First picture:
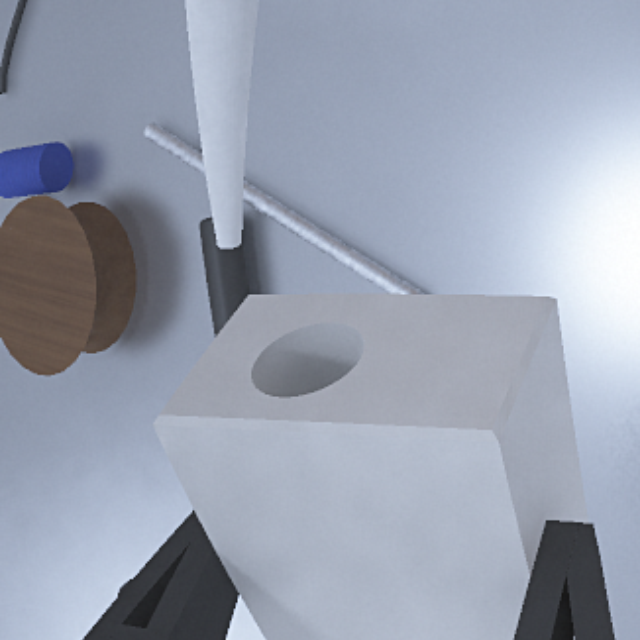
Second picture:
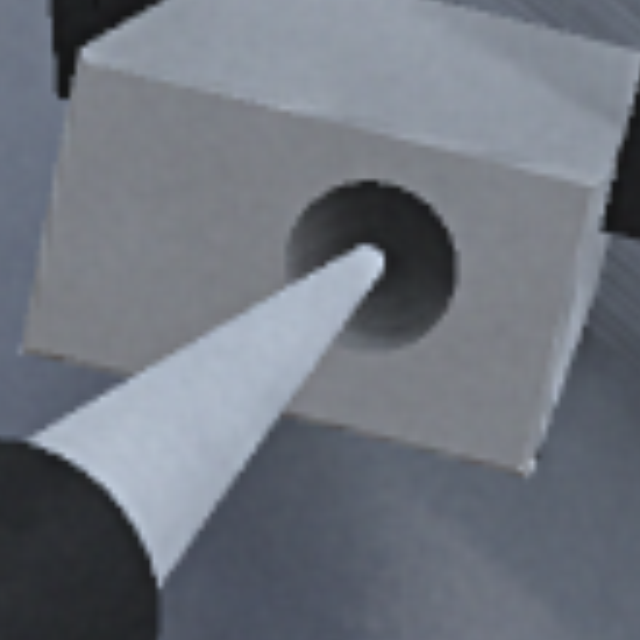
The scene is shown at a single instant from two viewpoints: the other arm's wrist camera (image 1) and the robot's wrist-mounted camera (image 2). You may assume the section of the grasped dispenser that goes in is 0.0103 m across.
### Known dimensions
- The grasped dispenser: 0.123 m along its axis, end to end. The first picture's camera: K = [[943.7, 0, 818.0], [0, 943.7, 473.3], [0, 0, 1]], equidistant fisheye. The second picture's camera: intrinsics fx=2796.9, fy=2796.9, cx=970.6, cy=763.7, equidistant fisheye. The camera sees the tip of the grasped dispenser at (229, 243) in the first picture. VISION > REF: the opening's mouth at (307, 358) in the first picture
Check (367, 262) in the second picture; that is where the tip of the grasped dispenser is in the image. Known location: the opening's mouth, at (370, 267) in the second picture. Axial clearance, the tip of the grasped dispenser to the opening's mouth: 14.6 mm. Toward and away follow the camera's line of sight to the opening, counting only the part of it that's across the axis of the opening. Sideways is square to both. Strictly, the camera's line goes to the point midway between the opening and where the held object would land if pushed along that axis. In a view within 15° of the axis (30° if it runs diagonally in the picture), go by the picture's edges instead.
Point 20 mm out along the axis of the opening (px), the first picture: (250, 158)
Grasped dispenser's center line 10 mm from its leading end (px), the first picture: (222, 123)
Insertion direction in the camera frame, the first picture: [-0.06, 0.72, 0.69]
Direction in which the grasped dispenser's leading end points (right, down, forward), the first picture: [-0.22, 0.79, 0.58]
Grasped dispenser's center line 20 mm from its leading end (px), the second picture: (238, 378)
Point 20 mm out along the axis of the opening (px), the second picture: (314, 346)
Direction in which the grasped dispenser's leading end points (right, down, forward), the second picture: [0.14, -0.46, 0.88]
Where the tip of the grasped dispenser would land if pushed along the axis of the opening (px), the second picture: (404, 210)
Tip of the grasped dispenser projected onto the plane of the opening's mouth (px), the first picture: (276, 386)
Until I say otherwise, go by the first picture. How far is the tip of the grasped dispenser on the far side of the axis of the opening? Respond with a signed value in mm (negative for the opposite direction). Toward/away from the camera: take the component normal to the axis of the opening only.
-2.5
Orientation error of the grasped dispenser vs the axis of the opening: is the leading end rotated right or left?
Left
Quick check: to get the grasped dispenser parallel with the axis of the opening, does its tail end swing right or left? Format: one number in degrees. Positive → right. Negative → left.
-12
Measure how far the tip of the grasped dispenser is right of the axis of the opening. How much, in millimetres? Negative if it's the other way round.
-3.5
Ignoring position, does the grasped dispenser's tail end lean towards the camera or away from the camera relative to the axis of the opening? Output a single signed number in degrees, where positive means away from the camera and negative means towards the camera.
0
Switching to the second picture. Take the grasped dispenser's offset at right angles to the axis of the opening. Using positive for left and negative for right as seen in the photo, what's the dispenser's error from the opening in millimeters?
-2.4 mm
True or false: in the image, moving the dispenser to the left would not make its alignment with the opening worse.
True
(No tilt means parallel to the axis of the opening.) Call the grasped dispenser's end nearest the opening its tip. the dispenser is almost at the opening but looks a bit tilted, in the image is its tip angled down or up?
its tip is angled up.
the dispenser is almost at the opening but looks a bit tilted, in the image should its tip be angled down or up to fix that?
its tip should be angled down.
